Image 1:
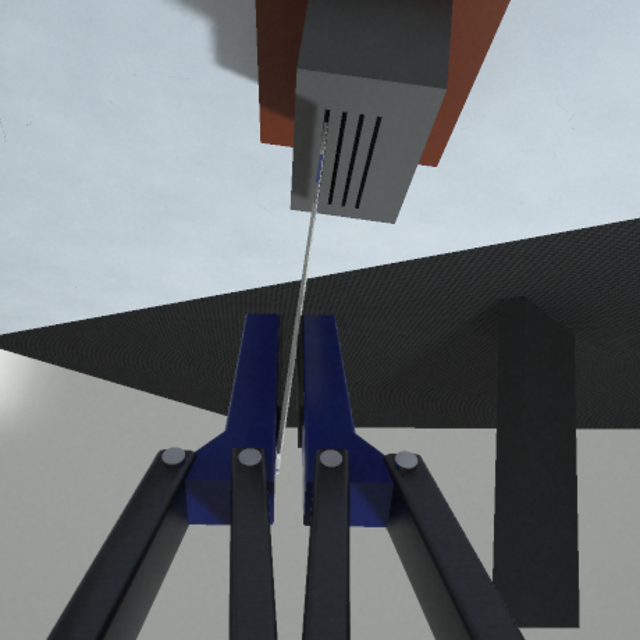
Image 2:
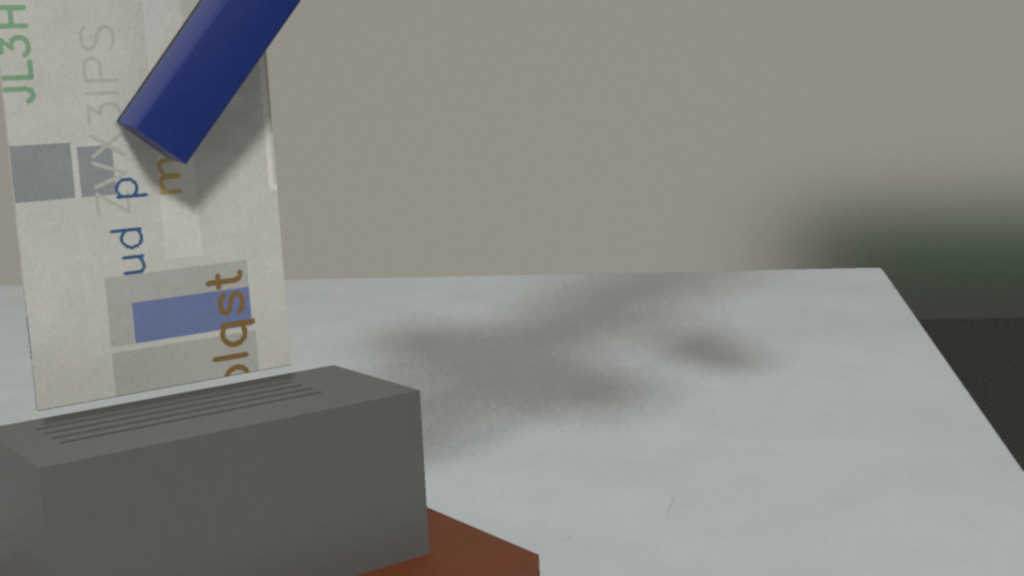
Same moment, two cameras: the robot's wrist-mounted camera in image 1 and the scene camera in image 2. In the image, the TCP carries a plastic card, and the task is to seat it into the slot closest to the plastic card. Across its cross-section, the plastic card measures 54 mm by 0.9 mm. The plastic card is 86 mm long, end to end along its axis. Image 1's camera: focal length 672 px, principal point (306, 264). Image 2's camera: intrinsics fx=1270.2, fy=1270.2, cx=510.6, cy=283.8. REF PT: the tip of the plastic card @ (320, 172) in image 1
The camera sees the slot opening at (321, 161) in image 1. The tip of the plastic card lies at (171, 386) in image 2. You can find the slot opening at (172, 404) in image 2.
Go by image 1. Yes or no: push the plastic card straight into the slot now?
Yes. It's lined up and straight, so push it straight in.
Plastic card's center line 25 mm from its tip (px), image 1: (309, 247)
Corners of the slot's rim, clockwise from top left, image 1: (324, 111), (330, 111), (318, 201), (314, 201)
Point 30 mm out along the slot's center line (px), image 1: (308, 251)
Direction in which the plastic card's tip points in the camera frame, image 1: [0.13, -0.92, 0.37]
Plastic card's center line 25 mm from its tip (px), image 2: (160, 266)
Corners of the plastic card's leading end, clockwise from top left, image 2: (43, 409), (283, 365), (285, 366), (45, 410)
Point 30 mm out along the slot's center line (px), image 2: (159, 259)
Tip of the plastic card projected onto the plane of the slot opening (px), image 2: (172, 404)
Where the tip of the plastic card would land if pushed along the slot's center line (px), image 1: (321, 161)
